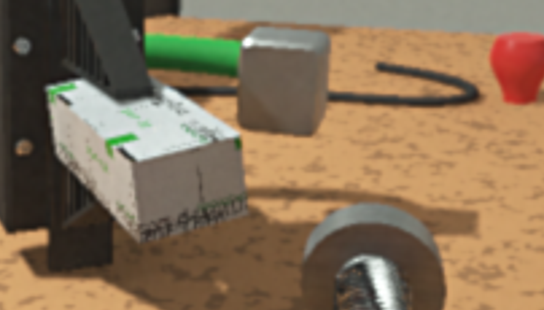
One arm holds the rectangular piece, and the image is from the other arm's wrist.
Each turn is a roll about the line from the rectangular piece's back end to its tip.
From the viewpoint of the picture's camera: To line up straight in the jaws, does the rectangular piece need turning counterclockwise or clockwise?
Clockwise
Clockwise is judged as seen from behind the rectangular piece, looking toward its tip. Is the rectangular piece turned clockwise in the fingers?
Yes
